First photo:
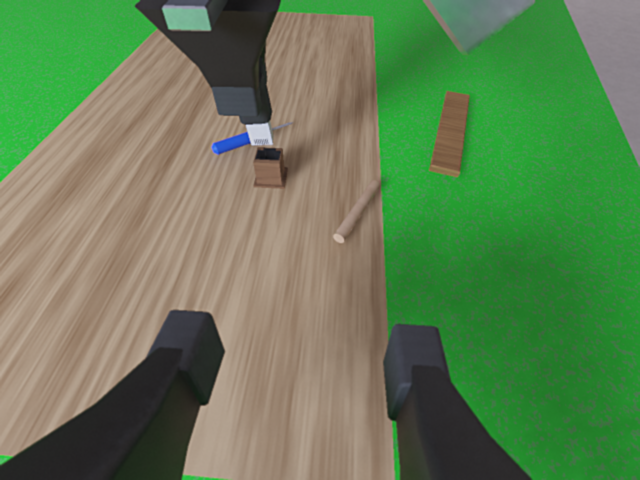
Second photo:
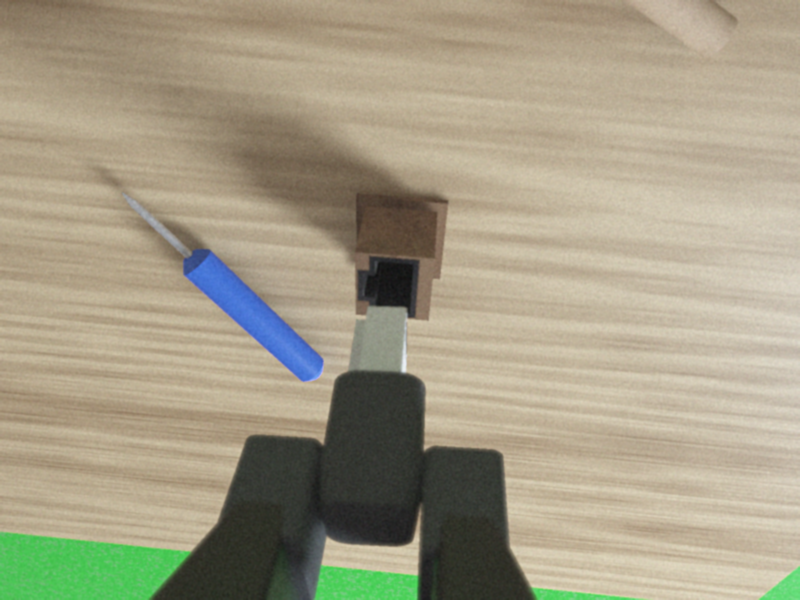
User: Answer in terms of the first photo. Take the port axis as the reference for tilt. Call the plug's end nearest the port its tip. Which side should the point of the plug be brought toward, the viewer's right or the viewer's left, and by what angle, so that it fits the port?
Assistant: The viewer's left, 5°
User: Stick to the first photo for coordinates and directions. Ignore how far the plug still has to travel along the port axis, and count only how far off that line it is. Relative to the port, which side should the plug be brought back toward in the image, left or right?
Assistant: Right
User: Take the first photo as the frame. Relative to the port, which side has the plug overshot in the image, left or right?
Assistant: Left
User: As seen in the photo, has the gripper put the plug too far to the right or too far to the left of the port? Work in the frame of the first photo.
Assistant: It has put it too far to the left.
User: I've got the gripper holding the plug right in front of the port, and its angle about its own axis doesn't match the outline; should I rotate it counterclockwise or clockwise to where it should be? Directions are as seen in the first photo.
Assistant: Rotate it 2° clockwise.
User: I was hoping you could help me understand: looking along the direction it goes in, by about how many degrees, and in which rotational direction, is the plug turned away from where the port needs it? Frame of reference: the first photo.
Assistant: 2° counterclockwise
